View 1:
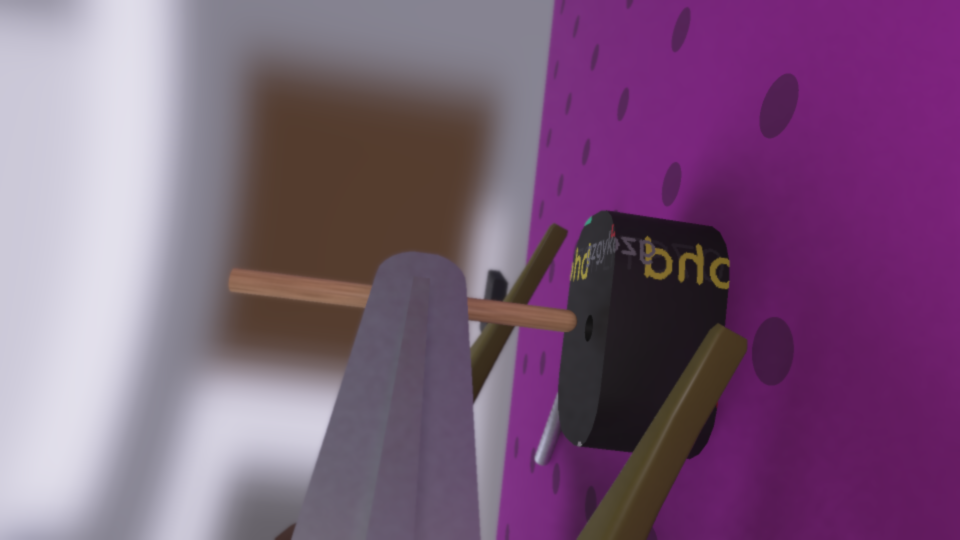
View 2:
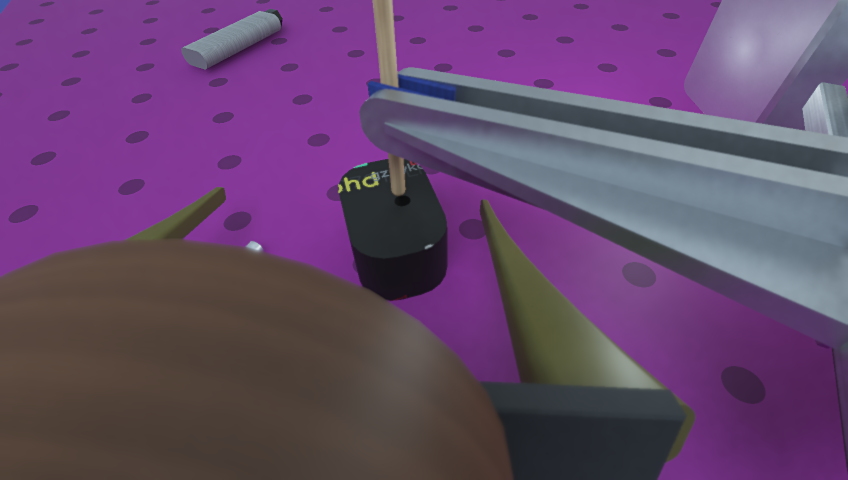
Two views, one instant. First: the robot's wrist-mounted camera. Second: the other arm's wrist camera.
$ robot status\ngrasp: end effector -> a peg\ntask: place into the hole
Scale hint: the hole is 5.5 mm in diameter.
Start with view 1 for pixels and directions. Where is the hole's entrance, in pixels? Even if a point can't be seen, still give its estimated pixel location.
(588,328)
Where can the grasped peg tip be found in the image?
(576,322)
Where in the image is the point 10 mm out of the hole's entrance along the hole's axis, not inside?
(540,321)
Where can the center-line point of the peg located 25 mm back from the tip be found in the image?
(454,307)
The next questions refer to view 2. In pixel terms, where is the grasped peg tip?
(398,194)
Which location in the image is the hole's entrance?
(402,200)
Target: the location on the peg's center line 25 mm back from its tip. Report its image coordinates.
(393,130)
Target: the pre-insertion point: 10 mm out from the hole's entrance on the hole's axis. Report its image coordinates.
(399,177)
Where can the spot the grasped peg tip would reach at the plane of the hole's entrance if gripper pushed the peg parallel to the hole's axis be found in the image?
(399,199)
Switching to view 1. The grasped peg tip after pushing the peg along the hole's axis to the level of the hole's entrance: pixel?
(588,323)
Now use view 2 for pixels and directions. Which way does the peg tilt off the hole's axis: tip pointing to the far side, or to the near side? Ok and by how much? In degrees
0°
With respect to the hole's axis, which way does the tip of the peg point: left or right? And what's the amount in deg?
1° left
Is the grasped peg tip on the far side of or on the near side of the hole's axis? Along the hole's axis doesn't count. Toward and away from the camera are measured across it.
far side
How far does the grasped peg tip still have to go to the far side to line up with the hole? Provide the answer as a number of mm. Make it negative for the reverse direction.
-0.7
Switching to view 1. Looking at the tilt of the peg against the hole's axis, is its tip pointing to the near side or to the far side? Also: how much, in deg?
1° to the far side
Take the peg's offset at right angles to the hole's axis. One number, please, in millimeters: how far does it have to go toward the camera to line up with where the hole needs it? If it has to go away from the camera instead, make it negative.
+0.8 mm
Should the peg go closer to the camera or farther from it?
Closer
